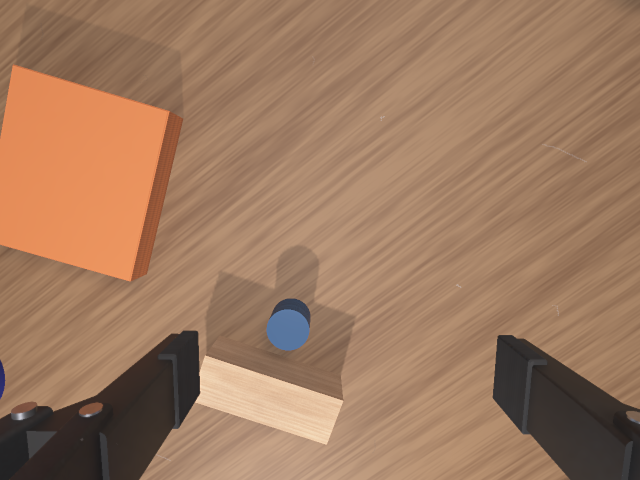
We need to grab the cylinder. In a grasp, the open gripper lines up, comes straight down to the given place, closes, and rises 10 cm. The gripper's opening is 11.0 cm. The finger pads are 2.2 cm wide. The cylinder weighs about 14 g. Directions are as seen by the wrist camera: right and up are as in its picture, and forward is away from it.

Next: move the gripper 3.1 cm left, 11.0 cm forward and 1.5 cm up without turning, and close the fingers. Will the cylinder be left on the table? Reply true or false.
true
